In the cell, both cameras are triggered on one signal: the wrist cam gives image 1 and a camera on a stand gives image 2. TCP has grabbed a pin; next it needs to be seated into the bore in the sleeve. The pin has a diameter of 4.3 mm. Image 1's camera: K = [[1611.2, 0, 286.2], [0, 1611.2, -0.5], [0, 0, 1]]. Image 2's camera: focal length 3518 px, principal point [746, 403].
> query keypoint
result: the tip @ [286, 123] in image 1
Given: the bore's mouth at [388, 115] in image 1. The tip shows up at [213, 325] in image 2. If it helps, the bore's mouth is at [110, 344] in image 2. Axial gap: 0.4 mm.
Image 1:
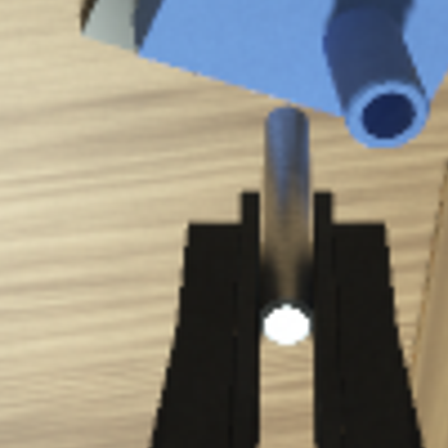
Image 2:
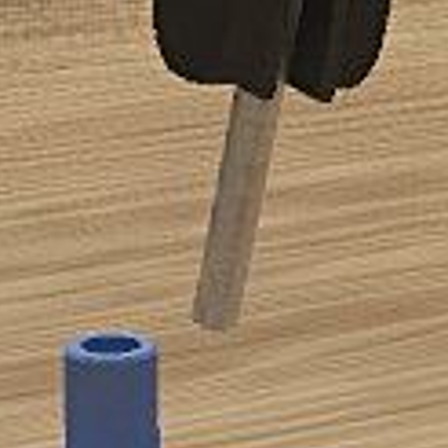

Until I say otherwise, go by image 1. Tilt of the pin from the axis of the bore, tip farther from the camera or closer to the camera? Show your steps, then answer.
Tip at [286, 123]
30 mm back along its center line: [286, 302]
If it were straight, that would be at [343, 336]
The difference has a component of 44.2 px closer to the camera
At about 9.51 px/mm, that's 44.2 / 9.51 = 4.6 mm
Its rear end leans asin(4.6 / 30) = 9° that way, so its tip points farther from the camera
Answer: farther
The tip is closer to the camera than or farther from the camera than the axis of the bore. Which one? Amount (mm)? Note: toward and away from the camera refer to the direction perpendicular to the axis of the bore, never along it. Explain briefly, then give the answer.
Image 1: tip at [286, 123], bore at [388, 115]
Image 2: tip at [213, 325], bore at [110, 344]
Let g be the gap along the axis, d the offset away from image 1's camera, and s the offset to the right in image 1
s ≈ -9.5 mm
In image 1 it looks -2.6 mm out along the axis: 0.59 g + 0.8 d + 0.04 s = -2.6
In image 2 it looks 1.6 mm out along the axis: 0.95 g + 0.22 d - 0.2 s = 1.6
Solving: g = 0.4 mm, d = -3.1 mm
Answer: closer, 3.1 mm
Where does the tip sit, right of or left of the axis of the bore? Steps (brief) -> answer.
Tip at [286, 123], bore at [388, 115]
Gap along the axis ≈ 0.4 mm
Pushed straight in, it lands at [286, 121]
Its miss has a component of 99.2 px left
Scale that way ≈ 10.39 px/mm
Offset = 99.2 / 10.39 = 9.5 mm
Answer: left
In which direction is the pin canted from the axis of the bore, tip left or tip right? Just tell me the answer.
right
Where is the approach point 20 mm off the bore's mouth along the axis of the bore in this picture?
[435, 246]
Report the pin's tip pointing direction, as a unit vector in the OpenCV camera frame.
[0.00, -0.40, 0.92]
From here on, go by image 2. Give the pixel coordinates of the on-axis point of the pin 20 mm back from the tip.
[254, 114]
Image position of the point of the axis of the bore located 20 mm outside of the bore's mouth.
[107, 123]
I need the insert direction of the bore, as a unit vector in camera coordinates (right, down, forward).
[-0.04, 0.95, 0.31]
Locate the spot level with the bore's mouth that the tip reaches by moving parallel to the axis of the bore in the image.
[213, 329]
